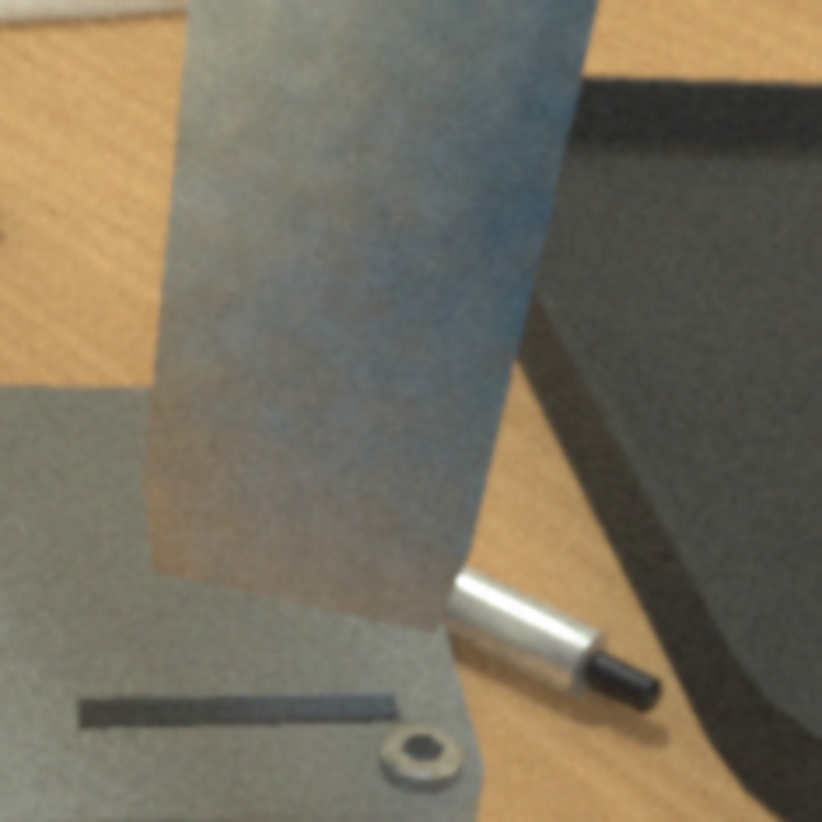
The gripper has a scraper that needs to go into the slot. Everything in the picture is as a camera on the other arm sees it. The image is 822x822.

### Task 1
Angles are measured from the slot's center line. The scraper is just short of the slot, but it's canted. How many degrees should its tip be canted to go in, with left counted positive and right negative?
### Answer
-5°
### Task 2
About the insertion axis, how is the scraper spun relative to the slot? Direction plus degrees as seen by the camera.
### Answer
CW 16°
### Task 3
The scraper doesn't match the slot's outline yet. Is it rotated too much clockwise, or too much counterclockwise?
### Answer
It's rotated too much clockwise.
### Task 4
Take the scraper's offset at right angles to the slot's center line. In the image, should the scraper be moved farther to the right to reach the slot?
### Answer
No
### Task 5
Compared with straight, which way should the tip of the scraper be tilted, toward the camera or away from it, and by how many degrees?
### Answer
Away from the camera, 3°
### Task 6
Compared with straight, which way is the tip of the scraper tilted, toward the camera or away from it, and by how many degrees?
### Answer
Toward the camera, 3°
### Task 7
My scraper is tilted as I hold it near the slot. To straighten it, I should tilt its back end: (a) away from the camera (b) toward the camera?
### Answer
b
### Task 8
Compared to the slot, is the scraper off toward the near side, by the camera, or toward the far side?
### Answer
Toward the near side, 3 mm.
